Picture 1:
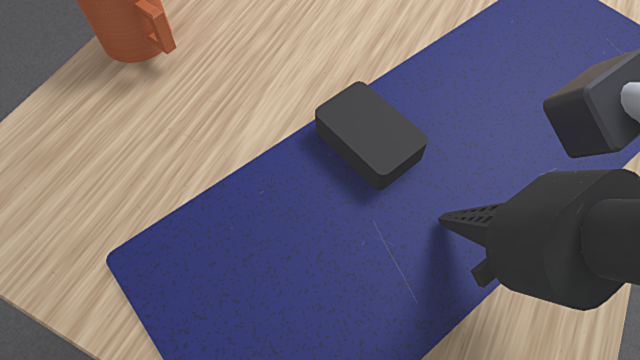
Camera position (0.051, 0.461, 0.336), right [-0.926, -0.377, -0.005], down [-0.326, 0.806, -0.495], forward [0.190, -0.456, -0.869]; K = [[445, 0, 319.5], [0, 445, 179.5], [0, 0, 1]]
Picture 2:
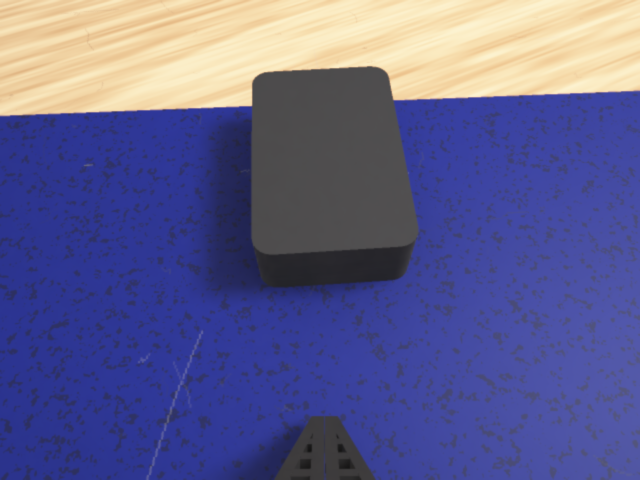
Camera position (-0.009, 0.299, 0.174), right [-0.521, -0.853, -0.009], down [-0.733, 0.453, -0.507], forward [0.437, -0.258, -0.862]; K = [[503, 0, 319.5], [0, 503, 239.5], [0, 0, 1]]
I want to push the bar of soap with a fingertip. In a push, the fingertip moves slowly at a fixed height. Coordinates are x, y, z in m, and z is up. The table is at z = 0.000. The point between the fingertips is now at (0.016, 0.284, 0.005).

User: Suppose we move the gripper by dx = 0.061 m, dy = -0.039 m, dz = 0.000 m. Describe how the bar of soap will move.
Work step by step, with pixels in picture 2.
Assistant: The push goes from (324, 427) to (327, 232).
In picture 2, it goes mostly up.
The center of mass is at (327, 170). Projected to the push's height, it's at (327, 182).
The push's line passes through the center of mass.
Pushing up, through the center of mass, slides it with almost no turn.
Answer: It slides along with almost no turn.
